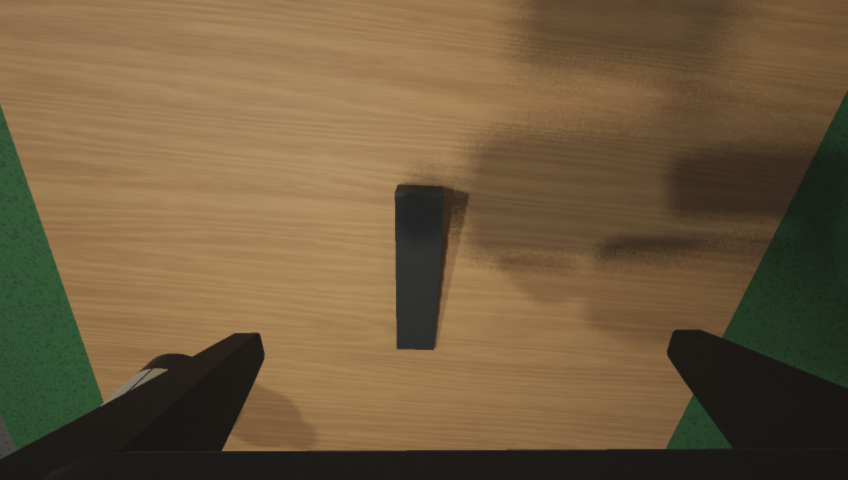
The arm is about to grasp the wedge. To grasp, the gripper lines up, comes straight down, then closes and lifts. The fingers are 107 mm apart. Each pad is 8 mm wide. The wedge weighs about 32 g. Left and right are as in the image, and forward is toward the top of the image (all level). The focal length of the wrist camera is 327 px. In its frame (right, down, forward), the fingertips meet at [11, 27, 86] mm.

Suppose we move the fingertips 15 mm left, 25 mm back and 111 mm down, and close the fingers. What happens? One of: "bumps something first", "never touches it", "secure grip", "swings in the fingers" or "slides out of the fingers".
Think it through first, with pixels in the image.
Open fingertips: [330, 258] and [506, 256]
Their height above the table: 7 mm
Way in: clear.
The fingers overlap it by 8 mm from their tips.
Width at the pads: 25 mm
Once gripped, the pads press on it head-on.
Weight: about 32 g
Center of mass: [417, 258], 0 mm horizontally from the middle of where it's gripped
The pads can hold that.
Answer: secure grip
